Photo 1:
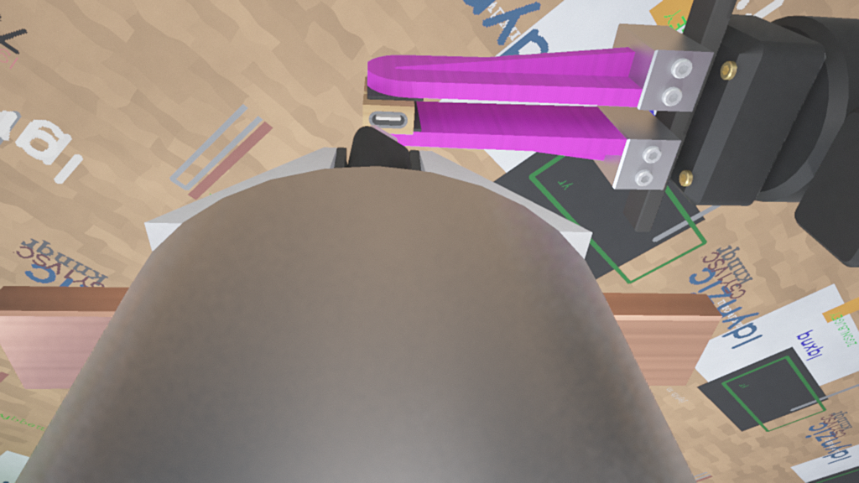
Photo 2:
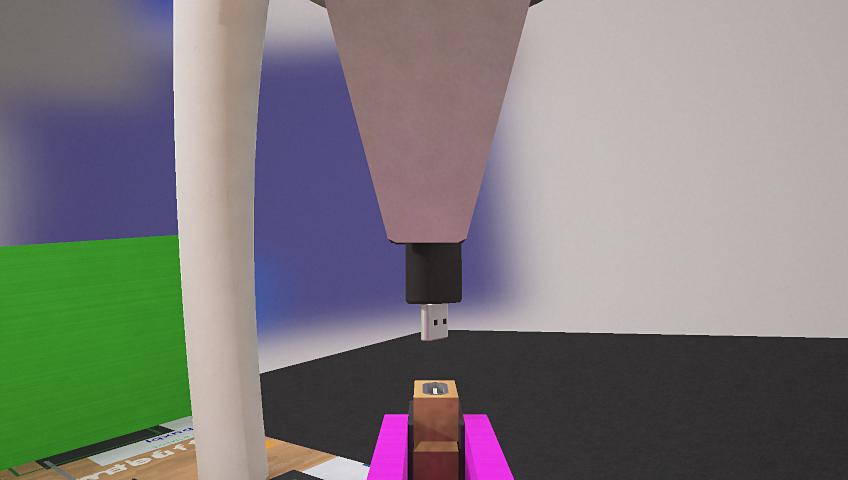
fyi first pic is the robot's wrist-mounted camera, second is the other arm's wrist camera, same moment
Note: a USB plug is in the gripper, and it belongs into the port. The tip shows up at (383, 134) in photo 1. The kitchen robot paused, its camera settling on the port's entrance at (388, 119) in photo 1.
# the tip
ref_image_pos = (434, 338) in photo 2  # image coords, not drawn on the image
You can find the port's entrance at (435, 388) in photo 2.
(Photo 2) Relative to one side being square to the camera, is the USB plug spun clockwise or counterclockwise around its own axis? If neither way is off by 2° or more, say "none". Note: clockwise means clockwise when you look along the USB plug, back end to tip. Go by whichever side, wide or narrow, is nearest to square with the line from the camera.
Clockwise
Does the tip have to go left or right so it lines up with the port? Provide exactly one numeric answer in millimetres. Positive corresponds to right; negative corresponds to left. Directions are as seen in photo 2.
0.1
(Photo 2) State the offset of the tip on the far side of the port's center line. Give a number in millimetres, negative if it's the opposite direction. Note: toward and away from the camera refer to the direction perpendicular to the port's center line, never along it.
1.3
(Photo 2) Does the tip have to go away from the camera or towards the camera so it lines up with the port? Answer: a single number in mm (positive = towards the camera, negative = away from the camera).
1.3
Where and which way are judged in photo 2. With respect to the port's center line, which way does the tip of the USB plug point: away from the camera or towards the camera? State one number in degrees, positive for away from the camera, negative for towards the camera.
-2.7
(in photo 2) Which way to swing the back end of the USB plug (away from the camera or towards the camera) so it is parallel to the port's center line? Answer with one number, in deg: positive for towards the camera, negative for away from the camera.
2.7
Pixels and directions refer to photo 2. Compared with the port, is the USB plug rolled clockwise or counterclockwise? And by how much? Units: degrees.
Clockwise, 30.0°
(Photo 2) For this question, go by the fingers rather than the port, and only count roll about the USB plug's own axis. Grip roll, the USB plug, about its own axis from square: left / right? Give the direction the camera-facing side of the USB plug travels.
Left
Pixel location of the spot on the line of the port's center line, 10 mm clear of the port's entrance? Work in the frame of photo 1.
(388, 135)
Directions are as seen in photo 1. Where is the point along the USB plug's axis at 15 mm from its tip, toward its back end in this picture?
(380, 161)
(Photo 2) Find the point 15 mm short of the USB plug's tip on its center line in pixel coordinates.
(434, 262)
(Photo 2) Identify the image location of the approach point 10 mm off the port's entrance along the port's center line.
(435, 336)
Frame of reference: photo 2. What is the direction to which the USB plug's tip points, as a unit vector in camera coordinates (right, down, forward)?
[0.00, 1.00, -0.07]
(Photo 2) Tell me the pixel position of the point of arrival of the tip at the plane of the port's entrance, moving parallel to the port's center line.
(434, 386)
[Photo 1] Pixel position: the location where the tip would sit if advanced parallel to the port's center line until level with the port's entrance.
(383, 120)
